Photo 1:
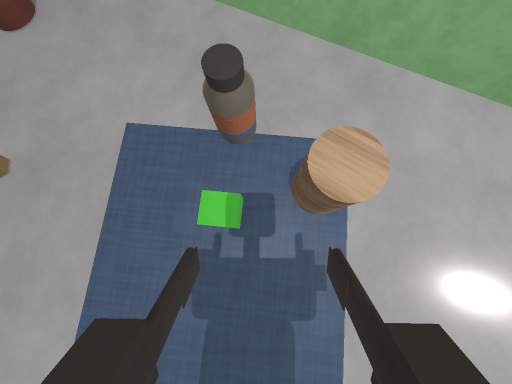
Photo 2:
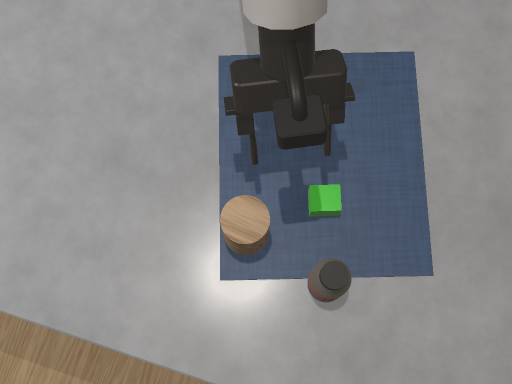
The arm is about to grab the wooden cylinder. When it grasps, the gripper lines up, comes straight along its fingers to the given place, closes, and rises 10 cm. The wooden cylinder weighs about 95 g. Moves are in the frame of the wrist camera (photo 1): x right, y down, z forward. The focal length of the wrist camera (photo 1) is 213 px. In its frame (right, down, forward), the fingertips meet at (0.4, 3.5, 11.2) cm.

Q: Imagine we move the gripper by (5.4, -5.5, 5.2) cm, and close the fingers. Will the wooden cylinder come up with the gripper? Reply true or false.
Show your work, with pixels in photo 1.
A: Open fingertips: (285, 167) and (374, 166)
Their height above the table: 4.9 cm
Way in: clear.
The fingers overlap it by 3.8 cm from their tips.
Width at the pads: 5.0 cm
Once gripped, the pads press on it head-on.
Weight: about 95 g
Center of mass: (329, 178)
The pads can hold that.
Answer: true
